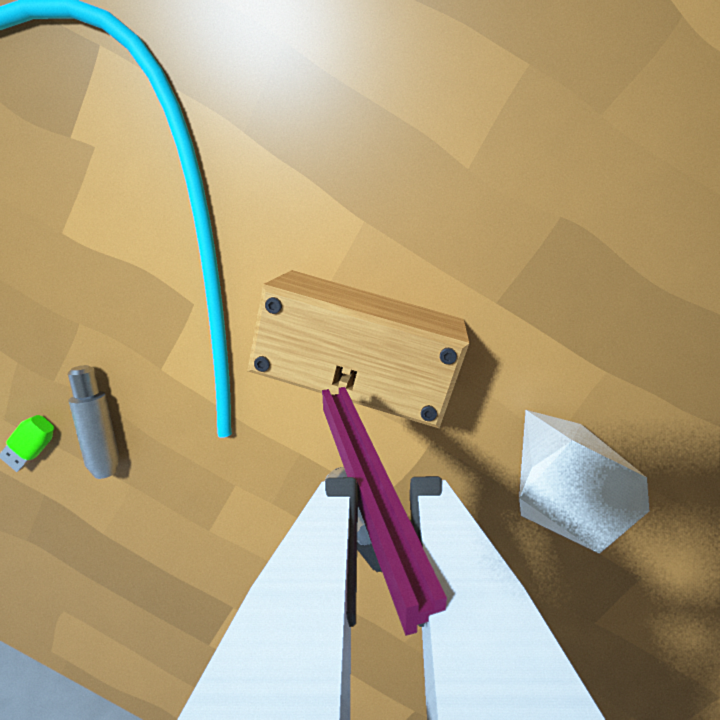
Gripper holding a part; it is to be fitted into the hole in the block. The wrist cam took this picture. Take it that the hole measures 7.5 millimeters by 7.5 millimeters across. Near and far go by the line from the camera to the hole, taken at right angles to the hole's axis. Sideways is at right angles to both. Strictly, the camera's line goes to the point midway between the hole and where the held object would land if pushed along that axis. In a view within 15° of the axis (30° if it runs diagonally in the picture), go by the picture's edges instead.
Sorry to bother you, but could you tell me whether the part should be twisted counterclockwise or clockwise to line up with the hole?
Clockwise
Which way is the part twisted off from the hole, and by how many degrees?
Counterclockwise, 15.9°
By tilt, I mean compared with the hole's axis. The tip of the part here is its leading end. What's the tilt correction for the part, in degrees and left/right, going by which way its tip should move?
23.9° right
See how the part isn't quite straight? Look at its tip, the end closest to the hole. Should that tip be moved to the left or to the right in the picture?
Right
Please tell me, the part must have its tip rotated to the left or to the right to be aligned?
To the right.
